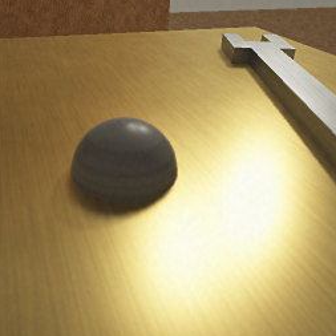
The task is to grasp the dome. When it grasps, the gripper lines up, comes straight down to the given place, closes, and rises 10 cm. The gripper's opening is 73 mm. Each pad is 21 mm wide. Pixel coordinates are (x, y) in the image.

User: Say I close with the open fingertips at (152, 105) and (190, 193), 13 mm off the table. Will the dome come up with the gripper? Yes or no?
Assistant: No
